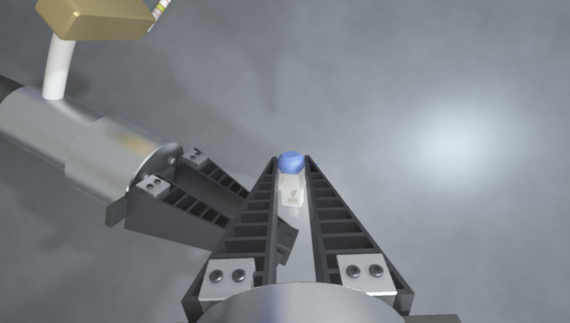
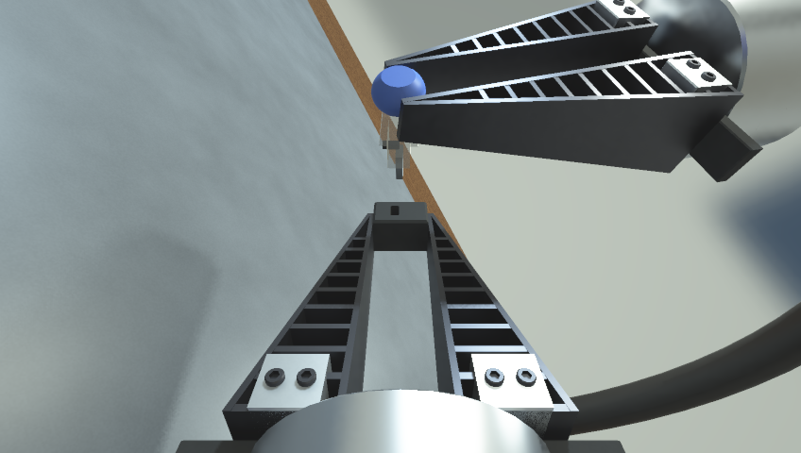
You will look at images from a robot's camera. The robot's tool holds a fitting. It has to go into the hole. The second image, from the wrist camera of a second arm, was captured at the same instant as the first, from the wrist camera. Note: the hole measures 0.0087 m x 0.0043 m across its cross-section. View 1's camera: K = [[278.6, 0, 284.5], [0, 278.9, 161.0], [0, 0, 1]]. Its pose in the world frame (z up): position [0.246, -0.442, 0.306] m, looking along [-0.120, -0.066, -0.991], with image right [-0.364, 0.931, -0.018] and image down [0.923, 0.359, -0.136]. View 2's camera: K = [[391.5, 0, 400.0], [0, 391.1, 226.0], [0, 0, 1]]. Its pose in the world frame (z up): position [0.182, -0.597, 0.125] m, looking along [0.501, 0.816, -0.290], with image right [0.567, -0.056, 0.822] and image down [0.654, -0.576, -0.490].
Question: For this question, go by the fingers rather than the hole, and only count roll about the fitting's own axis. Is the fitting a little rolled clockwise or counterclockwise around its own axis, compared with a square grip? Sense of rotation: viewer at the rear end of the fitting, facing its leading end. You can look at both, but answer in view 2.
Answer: Clockwise
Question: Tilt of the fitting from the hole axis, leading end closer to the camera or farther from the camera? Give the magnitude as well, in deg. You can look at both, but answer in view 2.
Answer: Farther, 21°
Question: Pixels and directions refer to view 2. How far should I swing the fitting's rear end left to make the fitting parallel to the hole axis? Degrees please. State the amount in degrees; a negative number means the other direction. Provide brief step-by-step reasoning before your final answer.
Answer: Leading end at x=399, y=173
50 mm back along its center line: x=398, y=79
If it were straight, that would be at x=399, y=58
The difference has a component of 1.5 px left
At about 2.68 px/mm, that's 1.5 / 2.68 = 0.6 mm
Its rear end leans asin(0.6 / 50) = 1° that way, so its leading end points right
So: -1
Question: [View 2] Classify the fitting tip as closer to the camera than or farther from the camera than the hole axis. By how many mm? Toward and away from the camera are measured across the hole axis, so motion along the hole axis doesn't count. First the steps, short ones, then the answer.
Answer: View 2: leading end at x=399, y=173, hole at x=394, y=210
View 1: leading end at x=293, y=215, hole at x=286, y=232
Let g be the gap along the axis, d the offset away from view 2's camera, and s the offset to the right in view 2
s ≈ 2.5 mm
In view 2 it looks 17.2 mm out along the axis: 0.84 g + 0.54 d = 17.2
In view 1 it looks -0.1 mm across the axis (right is positive): 1.0 d - 0.01 s = -0.1
Solving: g = 20.5 mm, d = -0.1 mm
So: Closer, 0.1 mm
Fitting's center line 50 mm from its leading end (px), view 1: x=290, y=156
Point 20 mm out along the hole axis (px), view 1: x=294, y=214
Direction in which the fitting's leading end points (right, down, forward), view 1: [0.05, 0.92, 0.39]
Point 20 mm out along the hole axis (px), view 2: x=394, y=174
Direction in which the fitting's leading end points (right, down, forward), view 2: [0.01, 0.56, 0.83]
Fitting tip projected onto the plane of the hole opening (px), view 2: x=399, y=210
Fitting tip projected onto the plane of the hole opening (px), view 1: x=285, y=234
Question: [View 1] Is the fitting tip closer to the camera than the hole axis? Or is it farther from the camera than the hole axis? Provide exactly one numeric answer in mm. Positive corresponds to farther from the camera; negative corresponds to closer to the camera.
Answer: -2.5
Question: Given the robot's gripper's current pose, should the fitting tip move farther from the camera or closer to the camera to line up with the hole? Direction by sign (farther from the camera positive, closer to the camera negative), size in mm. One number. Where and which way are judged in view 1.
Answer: 2.5
